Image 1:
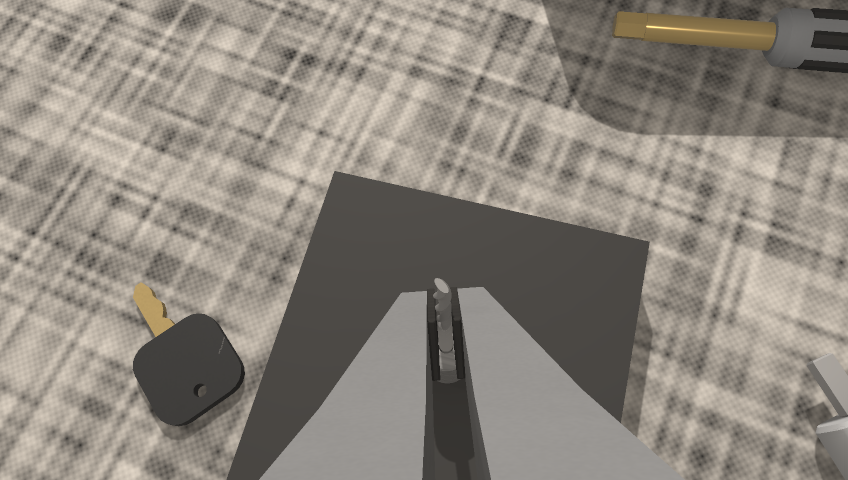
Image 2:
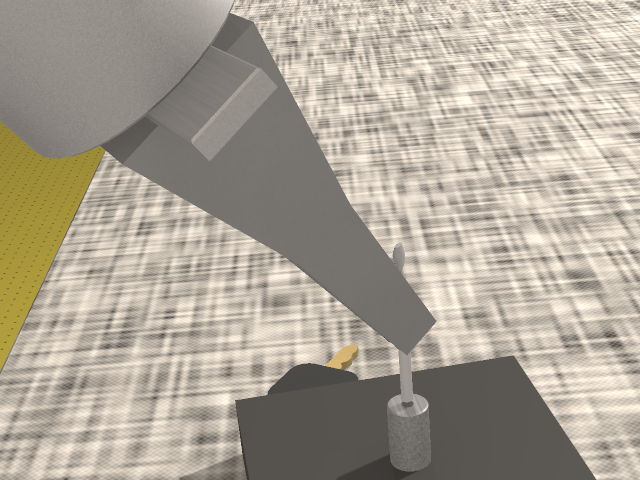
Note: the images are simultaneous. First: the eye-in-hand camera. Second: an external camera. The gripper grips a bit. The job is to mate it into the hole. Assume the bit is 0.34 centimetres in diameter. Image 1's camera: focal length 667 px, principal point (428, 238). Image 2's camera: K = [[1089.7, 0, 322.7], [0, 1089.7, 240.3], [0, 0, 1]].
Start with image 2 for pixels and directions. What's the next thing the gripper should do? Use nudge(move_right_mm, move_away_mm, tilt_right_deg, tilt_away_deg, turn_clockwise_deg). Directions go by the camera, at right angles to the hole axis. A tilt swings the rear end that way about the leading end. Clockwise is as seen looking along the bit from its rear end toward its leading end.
nudge(0.0, 0.0, 0, 0, 0)
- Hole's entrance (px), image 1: (446, 346)
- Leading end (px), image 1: (446, 345)
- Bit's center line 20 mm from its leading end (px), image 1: (444, 325)
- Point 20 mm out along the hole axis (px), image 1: (444, 326)
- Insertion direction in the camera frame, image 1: [0.04, 0.36, 0.93]
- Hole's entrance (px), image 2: (407, 403)
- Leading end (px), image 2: (407, 400)
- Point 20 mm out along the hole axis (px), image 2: (403, 343)
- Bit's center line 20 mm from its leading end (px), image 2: (403, 339)
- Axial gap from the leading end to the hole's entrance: 1.3 mm
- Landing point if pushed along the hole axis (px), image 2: (407, 403)
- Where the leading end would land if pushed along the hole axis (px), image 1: (446, 346)
